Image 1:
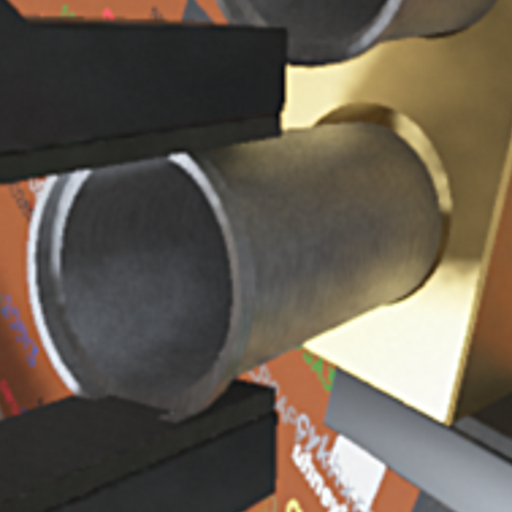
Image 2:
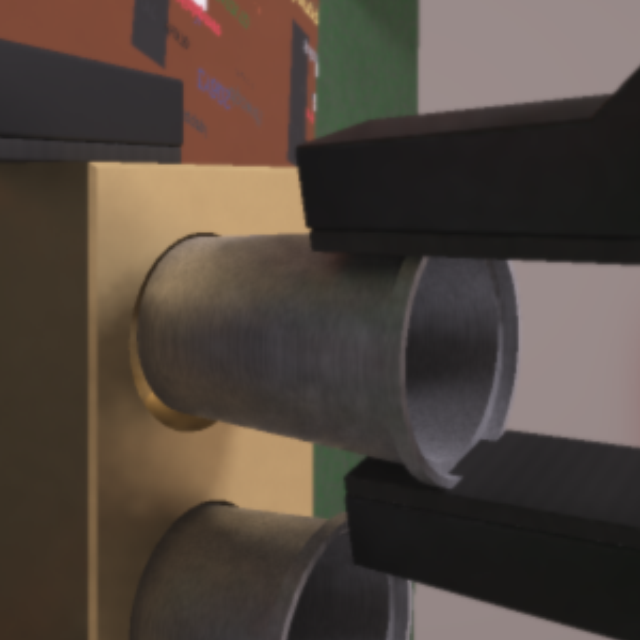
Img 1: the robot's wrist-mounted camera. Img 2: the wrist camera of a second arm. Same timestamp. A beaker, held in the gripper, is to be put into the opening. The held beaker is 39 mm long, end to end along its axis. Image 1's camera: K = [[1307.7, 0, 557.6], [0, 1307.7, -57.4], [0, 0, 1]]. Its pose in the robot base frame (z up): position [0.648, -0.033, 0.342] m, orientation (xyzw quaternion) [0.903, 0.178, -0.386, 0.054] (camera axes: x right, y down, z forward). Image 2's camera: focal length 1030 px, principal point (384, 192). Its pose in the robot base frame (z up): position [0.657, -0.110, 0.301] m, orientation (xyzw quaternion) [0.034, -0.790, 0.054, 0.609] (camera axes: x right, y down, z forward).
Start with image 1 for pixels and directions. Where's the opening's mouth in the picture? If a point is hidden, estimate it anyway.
(366, 204)

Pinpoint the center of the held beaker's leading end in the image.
(366, 212)

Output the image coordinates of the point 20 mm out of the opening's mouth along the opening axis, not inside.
(256, 232)

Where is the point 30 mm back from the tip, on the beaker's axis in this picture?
(191, 259)

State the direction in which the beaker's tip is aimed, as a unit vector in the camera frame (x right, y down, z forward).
[0.49, 0.01, 0.87]

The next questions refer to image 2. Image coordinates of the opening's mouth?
(201, 331)

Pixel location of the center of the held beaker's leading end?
(199, 324)

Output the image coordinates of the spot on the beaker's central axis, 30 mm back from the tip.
(400, 343)

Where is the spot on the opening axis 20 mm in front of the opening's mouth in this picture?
(329, 343)

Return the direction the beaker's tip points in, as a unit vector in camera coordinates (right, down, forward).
[-0.86, 0.00, 0.51]

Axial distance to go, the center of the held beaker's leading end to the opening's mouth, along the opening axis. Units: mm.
0.1 mm

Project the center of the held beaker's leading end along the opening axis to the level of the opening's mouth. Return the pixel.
(199, 324)

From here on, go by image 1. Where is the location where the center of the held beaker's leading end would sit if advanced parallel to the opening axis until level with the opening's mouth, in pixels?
(367, 212)

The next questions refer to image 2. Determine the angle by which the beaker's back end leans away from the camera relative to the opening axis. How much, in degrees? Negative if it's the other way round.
0

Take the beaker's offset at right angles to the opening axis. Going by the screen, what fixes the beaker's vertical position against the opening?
Bring it lower

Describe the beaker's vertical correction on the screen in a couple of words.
Move it down

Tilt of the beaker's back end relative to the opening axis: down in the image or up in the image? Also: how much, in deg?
0°
